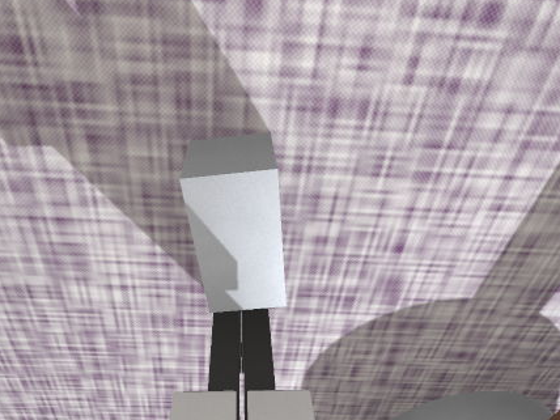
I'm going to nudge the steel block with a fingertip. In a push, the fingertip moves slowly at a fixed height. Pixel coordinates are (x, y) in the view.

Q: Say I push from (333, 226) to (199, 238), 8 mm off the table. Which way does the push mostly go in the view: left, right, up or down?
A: left

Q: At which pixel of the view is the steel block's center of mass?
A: (239, 225)

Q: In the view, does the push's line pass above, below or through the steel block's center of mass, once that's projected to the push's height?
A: Below it

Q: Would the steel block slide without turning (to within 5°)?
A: No.
